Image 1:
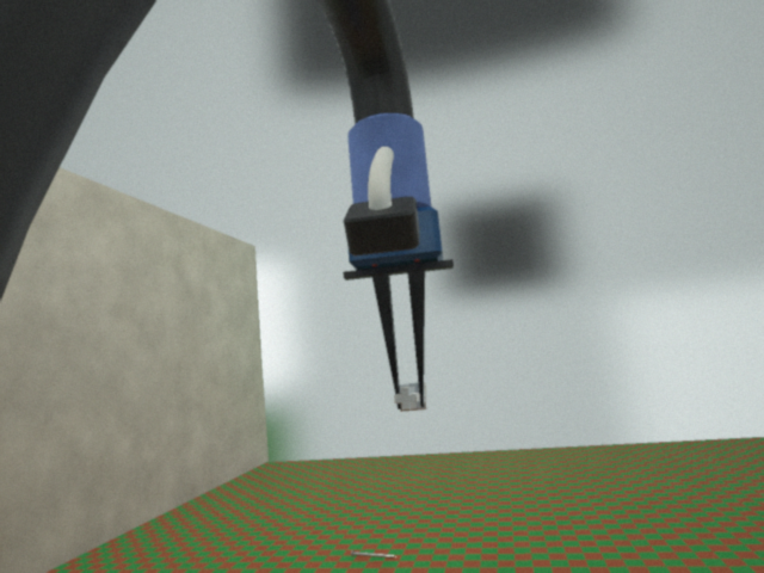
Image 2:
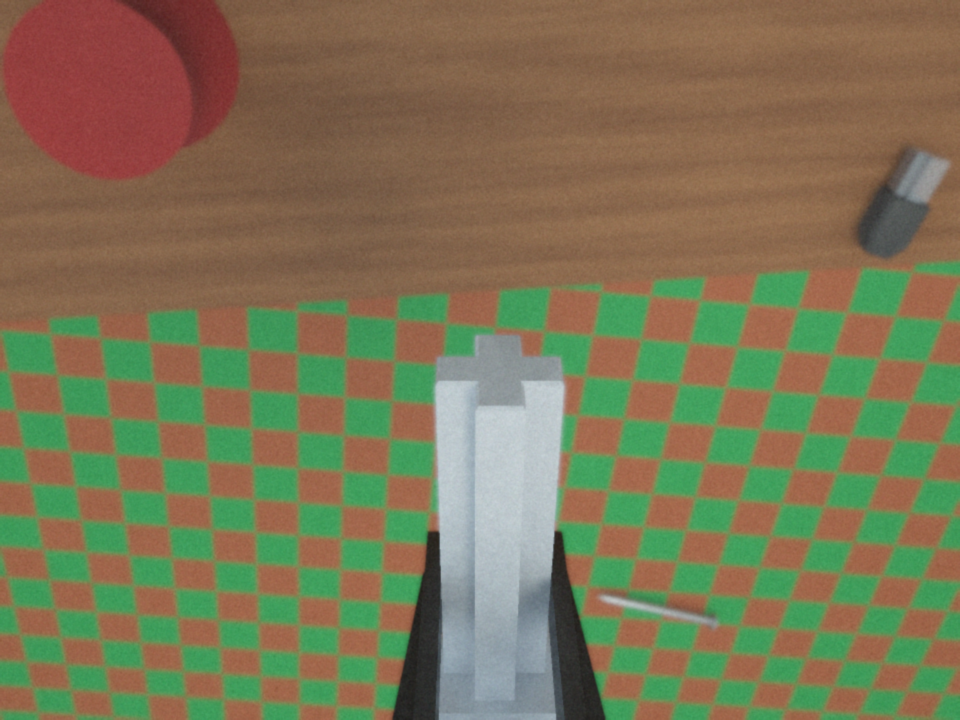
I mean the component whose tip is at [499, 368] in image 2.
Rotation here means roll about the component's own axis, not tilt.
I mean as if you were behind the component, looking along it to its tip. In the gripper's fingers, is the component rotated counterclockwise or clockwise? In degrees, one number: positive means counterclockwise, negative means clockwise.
0
